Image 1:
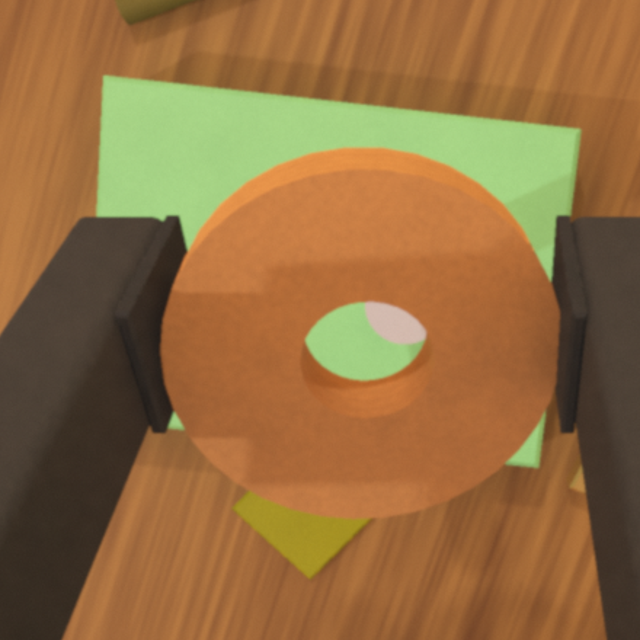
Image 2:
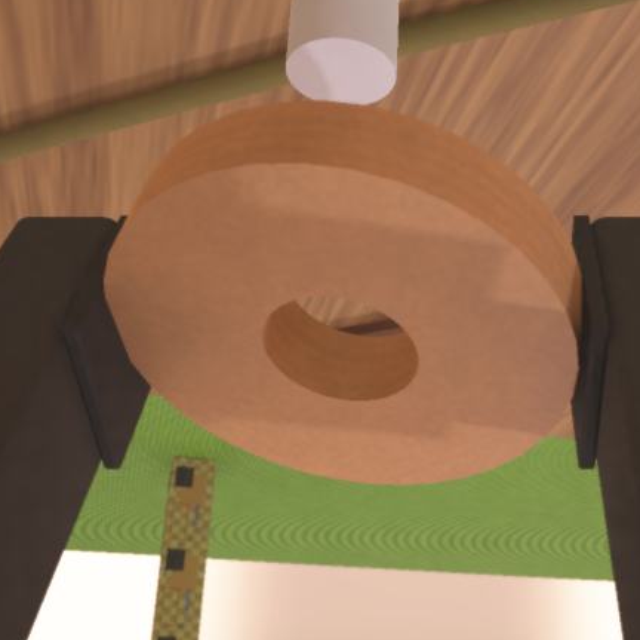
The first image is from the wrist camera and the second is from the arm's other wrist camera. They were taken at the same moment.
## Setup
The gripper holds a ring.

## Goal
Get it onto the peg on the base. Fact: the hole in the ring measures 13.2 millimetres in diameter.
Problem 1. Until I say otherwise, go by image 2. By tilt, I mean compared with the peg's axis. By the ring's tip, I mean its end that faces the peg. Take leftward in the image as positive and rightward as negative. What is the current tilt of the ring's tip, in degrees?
-10°
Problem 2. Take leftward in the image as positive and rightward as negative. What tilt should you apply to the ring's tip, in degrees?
10°
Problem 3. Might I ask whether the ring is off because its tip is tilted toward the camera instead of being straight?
No
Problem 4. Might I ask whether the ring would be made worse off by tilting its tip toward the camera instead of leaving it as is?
No
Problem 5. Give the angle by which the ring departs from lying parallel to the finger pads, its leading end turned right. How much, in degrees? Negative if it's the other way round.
7
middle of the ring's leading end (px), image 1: [365, 327]
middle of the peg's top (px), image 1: [404, 305]
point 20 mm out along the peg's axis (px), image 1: [391, 327]
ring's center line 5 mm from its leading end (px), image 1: [367, 349]
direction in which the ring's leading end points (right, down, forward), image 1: [-0.13, -0.45, 0.88]
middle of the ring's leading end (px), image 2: [358, 286]
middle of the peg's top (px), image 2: [341, 74]
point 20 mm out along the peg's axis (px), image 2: [330, 260]
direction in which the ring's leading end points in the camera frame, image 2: [0.13, -0.74, 0.65]
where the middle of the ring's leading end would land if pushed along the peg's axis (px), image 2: [368, 76]
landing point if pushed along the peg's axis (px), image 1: [385, 302]
